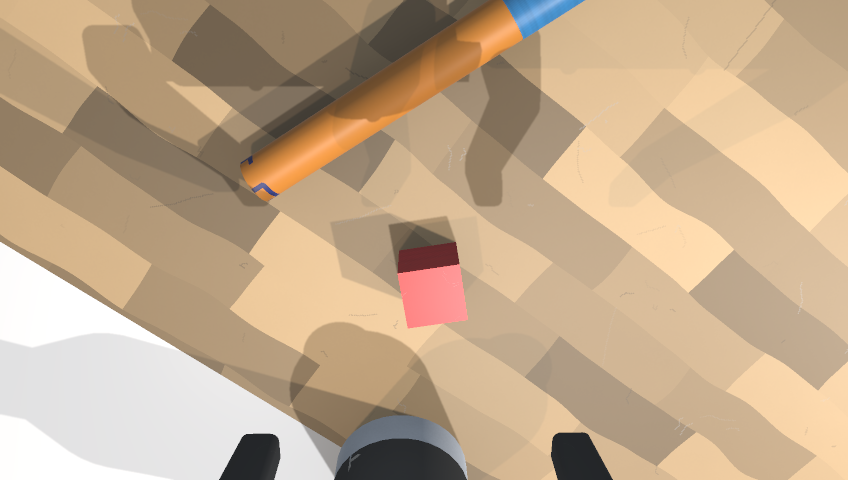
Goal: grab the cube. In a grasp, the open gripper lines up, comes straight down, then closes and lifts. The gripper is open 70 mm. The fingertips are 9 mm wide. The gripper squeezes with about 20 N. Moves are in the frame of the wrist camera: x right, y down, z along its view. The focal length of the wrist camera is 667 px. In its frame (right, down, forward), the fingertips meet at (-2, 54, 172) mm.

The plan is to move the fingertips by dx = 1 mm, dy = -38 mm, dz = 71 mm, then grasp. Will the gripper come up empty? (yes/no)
no

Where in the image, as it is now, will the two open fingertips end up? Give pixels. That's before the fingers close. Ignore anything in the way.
(326, 283) and (518, 282)

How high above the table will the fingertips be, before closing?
8 mm

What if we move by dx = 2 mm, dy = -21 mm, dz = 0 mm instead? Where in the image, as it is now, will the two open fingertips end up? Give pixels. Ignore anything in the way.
(286, 367) and (558, 366)
